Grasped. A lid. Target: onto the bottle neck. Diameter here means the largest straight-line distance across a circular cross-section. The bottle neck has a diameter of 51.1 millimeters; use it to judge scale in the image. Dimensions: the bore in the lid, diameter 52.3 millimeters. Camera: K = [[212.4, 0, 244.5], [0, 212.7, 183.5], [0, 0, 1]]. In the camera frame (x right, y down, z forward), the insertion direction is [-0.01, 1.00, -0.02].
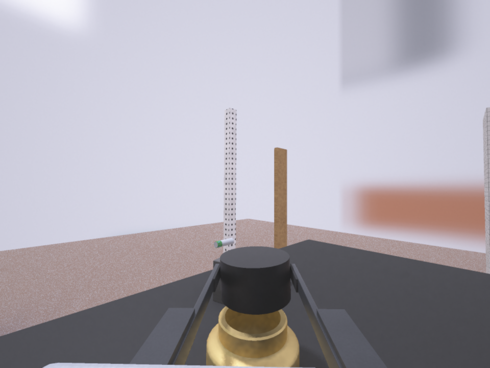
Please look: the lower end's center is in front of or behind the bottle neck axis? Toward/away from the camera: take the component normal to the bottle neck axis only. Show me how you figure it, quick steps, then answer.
Lower end at (255, 294), bottle neck at (252, 315)
Gap along the axis ≈ 10.7 mm
Pushed straight on, it lands at (255, 308)
Its miss has a component of 6.9 px away from the viewer
Scale that way ≈ 0.74 px/mm
Offset = 6.9 / 0.74 = 9.3 mm
Final answer: behind
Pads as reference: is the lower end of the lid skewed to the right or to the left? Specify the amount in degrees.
right, 1°
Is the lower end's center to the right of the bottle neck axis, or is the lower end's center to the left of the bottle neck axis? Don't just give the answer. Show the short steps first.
Lower end at (255, 294), bottle neck at (252, 315)
Gap along the axis ≈ 10.7 mm
Pushed straight on, it lands at (255, 308)
Its miss has a component of 3.0 px to the right
Scale that way ≈ 1.29 px/mm
Offset = 3.0 / 1.29 = 2.3 mm
Final answer: right
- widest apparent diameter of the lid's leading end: 70 px
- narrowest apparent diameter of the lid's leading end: 35 px
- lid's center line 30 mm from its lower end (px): (254, 256)
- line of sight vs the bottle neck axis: 60°
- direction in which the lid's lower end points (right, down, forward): [0.03, 1.00, -0.03]
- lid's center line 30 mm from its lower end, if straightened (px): (255, 256)
